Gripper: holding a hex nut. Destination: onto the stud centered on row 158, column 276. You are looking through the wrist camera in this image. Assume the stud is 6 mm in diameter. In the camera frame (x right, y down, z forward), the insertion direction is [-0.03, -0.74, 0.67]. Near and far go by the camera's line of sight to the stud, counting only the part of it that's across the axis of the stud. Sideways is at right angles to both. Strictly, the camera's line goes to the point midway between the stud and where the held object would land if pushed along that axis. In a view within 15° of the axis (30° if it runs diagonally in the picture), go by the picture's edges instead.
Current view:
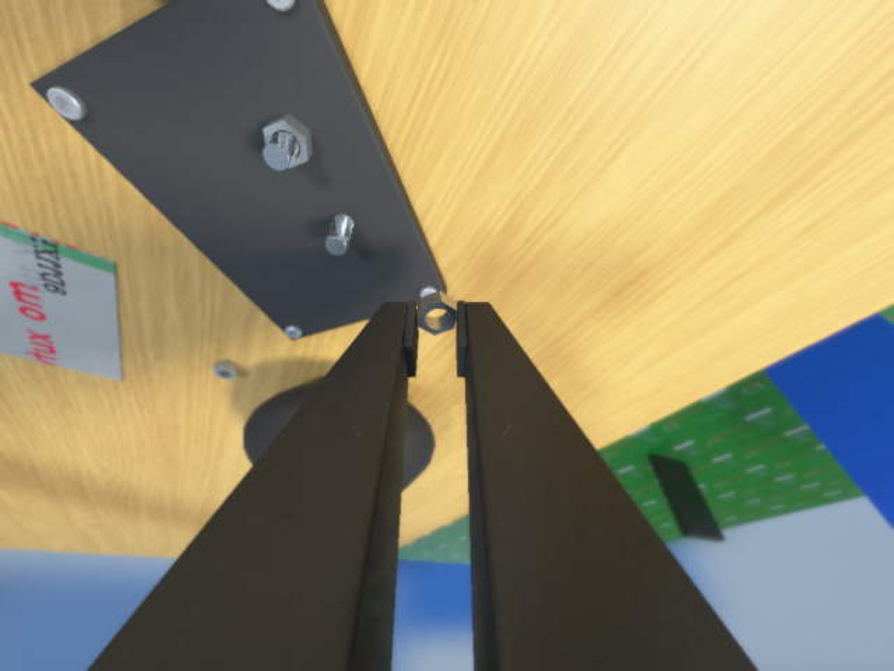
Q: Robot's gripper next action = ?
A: Tilt the hex nut's tail end 4.0° to the left and 7.9° further from the camera, pivoting on its leading end. Shift the hex nut 44.7 mm to the left and 16.0 mm nearer to the camera. Then guide it straight on.
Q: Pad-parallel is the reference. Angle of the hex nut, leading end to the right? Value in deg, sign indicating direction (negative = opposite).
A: -8.3
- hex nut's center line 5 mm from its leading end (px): (438, 319)
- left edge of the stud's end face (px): (262, 153)
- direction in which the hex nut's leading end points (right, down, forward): [-0.15, -0.66, 0.74]
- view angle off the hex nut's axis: 37.4°
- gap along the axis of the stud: 17.1 mm
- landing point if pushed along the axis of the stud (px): (434, 268)
